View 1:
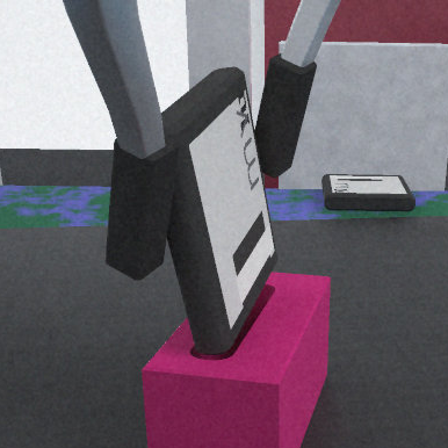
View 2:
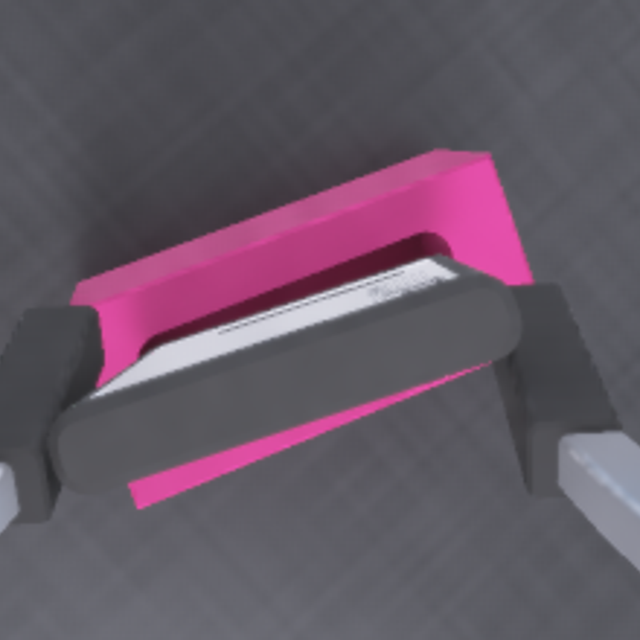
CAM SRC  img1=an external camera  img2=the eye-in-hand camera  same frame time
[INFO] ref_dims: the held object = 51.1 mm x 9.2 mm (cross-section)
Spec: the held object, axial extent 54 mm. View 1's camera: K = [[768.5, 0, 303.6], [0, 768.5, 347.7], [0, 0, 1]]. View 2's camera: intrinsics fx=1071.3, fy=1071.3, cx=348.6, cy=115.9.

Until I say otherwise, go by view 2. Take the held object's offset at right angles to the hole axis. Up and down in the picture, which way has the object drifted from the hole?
Down
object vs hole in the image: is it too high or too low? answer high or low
low
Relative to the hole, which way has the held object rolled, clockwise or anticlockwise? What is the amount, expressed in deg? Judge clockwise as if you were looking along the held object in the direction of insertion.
clockwise, 2 deg
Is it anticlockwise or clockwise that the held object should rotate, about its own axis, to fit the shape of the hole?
anticlockwise
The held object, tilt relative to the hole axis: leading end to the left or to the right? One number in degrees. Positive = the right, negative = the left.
11
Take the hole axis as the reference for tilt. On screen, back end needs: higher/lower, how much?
Lower, 4°
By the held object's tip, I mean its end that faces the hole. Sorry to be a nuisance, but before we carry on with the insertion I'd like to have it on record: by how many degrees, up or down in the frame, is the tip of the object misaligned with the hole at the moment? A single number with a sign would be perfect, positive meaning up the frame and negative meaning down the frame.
-4°
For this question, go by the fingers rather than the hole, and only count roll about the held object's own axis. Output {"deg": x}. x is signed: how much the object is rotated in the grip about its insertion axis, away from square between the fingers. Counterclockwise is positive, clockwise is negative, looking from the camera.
{"deg": 15}
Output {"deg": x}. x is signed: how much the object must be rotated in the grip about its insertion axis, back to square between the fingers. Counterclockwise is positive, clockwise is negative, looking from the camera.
{"deg": -15}
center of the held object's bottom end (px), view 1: x=241, y=304
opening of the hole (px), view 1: x=236, y=317
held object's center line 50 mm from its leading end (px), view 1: x=200, y=112
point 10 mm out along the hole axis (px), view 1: x=236, y=281
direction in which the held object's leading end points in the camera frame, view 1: [0.14, 0.84, 0.52]
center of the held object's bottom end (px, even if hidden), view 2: x=304, y=328
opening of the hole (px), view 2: x=301, y=314
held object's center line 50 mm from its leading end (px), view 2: x=287, y=379
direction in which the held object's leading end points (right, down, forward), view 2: [0.00, 0.09, 1.00]
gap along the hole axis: 0.004 m
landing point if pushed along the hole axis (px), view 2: x=300, y=324
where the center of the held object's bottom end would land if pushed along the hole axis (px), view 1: x=241, y=318
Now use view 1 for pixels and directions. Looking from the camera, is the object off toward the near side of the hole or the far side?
Near side
